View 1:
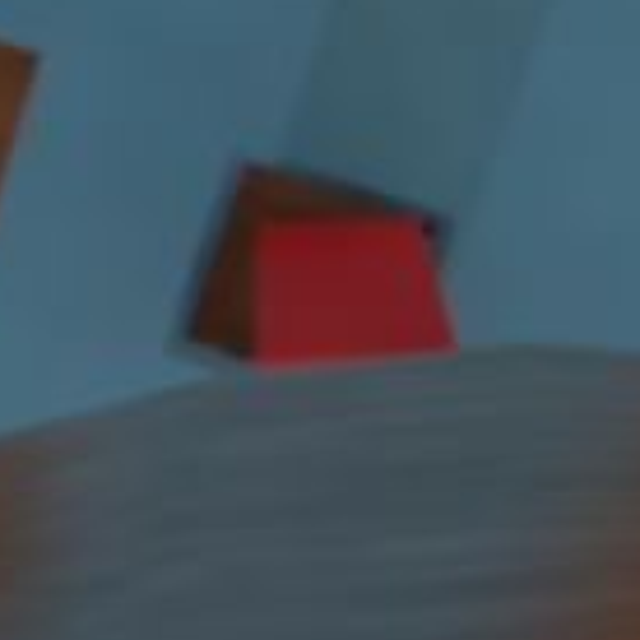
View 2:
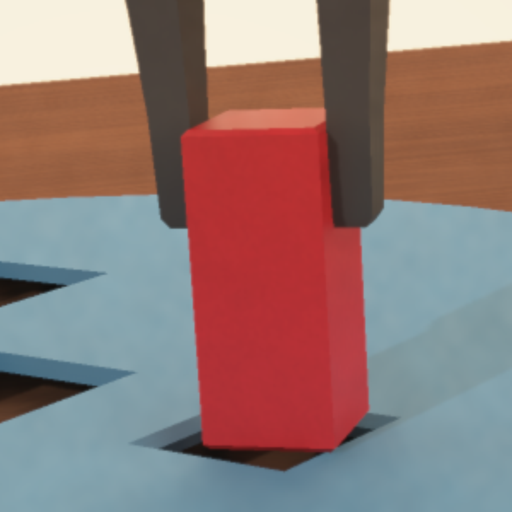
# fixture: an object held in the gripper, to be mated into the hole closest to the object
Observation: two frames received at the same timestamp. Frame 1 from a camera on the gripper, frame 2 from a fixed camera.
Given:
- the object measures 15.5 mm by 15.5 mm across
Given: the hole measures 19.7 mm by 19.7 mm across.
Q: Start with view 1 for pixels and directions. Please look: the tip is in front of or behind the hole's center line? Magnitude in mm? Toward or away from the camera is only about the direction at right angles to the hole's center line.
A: Behind, 1.1 mm

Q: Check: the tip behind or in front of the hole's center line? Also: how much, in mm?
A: Behind, 1.1 mm

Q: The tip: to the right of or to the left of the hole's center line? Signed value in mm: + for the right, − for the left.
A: 3.0

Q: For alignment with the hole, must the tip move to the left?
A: Yes

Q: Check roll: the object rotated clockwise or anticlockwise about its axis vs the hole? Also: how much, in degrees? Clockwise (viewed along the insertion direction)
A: Anticlockwise, 20°

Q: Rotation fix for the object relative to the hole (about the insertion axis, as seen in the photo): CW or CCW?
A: CW

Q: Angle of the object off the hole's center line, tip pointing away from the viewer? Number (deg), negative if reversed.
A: 0

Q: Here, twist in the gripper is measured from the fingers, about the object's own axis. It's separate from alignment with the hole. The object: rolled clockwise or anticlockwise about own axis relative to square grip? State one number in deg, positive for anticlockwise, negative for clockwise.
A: 0

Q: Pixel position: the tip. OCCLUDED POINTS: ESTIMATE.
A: (339, 295)

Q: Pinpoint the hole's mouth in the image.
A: (308, 287)

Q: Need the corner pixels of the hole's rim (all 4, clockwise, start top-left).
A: (246, 163), (438, 229), (366, 405), (181, 345)

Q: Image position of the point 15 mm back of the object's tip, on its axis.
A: (346, 351)

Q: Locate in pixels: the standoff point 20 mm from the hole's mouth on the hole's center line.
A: (313, 363)

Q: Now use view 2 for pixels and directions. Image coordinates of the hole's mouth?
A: (264, 430)

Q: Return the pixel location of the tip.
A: (287, 432)

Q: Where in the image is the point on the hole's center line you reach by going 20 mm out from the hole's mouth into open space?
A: (254, 263)

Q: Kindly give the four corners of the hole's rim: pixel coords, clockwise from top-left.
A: (146, 441), (249, 399), (382, 419), (281, 465)

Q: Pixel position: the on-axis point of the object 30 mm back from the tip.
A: (272, 176)

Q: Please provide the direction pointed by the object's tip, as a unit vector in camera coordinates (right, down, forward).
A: [0.08, 0.96, 0.27]

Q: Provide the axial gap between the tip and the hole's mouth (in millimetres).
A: 0.2 mm

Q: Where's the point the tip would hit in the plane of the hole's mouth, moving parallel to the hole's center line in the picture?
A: (288, 433)

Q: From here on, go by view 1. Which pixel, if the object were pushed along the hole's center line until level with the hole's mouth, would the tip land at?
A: (339, 295)
